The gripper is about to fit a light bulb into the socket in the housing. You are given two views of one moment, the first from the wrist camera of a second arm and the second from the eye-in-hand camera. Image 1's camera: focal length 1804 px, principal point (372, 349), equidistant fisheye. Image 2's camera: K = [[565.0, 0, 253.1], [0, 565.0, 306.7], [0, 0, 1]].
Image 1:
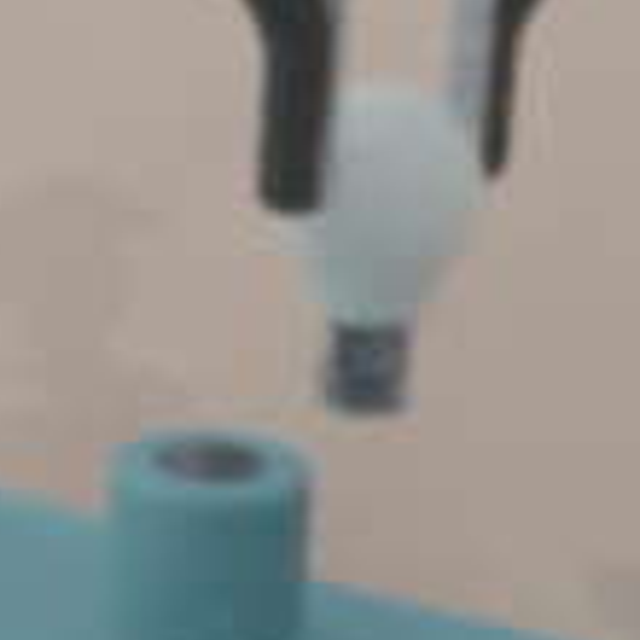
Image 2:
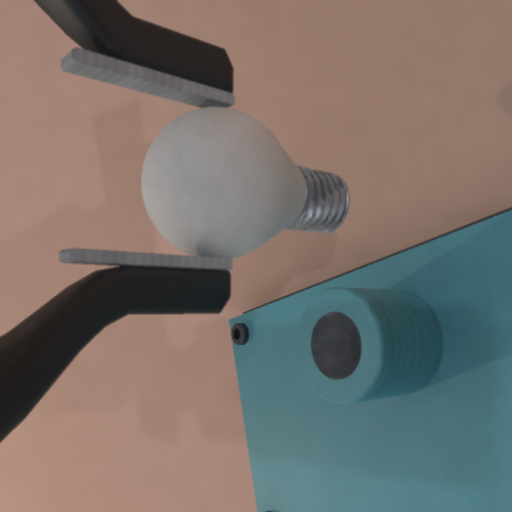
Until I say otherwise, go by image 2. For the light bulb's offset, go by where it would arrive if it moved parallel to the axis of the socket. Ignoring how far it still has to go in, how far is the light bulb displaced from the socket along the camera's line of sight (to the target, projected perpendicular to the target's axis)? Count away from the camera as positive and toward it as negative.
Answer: +3.9 mm

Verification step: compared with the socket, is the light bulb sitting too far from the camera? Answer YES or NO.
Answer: YES

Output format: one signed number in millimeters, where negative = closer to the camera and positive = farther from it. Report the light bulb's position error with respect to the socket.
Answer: 3.9

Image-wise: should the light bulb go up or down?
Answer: Down
